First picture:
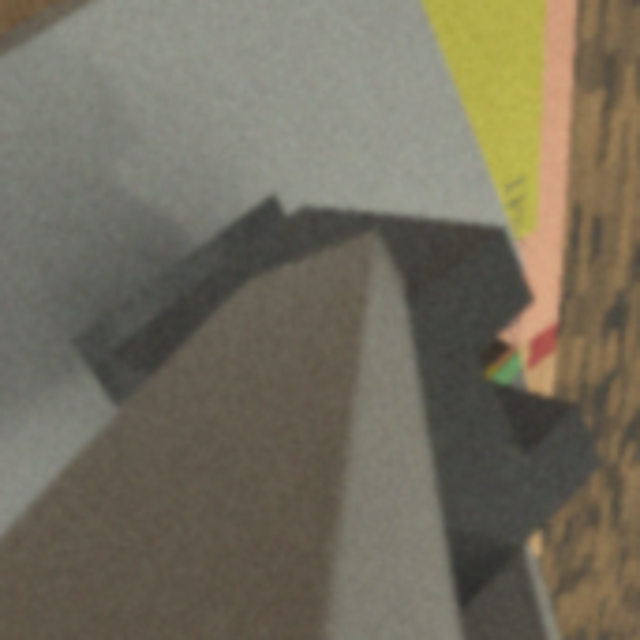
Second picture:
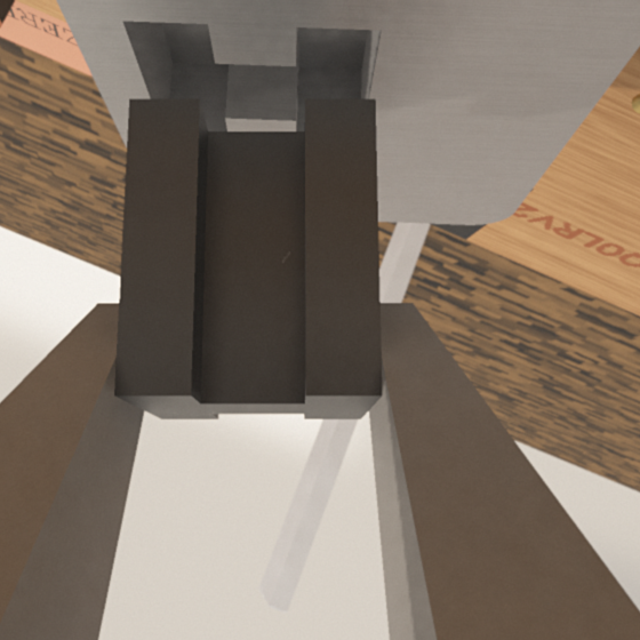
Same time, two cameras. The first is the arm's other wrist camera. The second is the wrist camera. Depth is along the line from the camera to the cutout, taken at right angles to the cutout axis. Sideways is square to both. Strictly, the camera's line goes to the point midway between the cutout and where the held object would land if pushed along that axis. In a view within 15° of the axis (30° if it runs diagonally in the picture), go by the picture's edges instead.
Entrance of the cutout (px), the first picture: (234, 365)
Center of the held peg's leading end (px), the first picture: (266, 378)
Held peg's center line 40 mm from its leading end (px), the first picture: (428, 440)
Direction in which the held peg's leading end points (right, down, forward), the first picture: [-0.63, -0.21, 0.74]
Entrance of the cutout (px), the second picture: (258, 94)
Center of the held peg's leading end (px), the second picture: (258, 152)
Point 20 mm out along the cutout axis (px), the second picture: (252, 198)
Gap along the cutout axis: 11.3 mm
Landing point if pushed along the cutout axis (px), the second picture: (262, 94)
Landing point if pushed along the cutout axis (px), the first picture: (232, 362)
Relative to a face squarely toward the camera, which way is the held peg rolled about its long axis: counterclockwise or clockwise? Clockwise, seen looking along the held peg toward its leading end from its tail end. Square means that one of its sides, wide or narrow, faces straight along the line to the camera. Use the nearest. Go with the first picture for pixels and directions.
Clockwise
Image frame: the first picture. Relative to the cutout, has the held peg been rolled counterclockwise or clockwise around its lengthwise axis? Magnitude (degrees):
0°
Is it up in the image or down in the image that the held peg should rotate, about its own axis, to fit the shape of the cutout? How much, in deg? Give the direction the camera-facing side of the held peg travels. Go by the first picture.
0°
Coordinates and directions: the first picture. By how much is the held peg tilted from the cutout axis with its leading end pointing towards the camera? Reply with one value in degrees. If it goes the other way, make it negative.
-1
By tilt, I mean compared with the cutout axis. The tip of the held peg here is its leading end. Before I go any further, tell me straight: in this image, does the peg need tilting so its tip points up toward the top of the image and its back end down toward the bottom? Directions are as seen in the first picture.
Yes
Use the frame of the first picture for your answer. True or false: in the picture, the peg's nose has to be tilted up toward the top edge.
True
